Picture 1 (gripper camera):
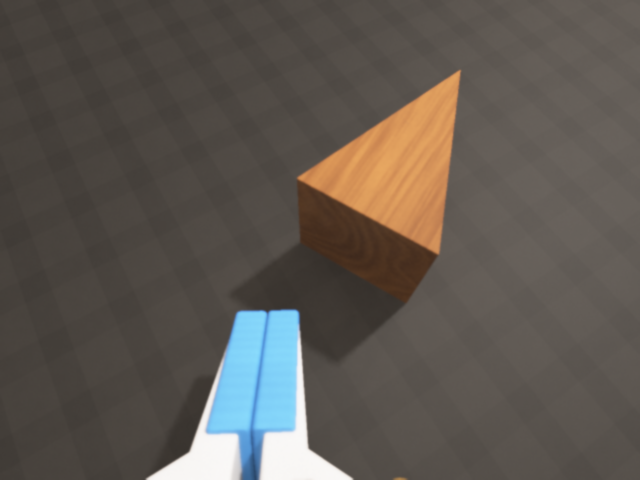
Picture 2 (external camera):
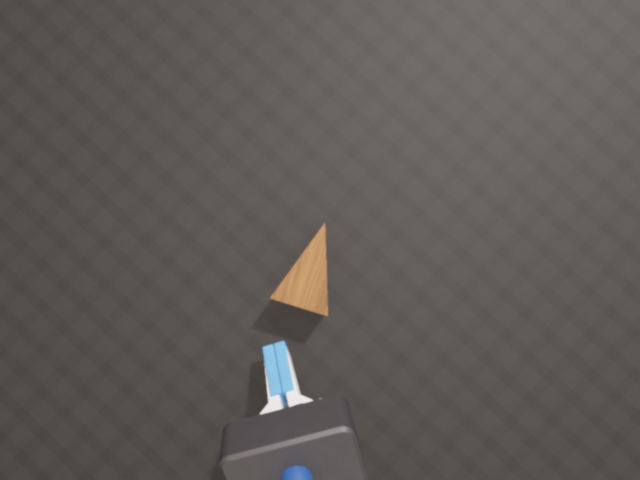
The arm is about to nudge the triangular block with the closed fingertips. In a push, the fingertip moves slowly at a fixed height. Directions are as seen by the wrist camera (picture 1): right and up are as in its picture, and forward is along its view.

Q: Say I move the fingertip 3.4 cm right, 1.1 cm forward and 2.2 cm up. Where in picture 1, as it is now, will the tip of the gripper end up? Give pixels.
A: [396, 253]

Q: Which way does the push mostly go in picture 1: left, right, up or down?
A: right

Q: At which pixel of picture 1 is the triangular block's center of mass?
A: [389, 198]

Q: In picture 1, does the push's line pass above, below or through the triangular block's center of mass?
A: Below it

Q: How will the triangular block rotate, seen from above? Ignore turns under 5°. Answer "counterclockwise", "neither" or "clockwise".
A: counterclockwise

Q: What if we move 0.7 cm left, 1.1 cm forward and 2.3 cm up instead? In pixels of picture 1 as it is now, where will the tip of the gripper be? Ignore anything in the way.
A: [248, 247]
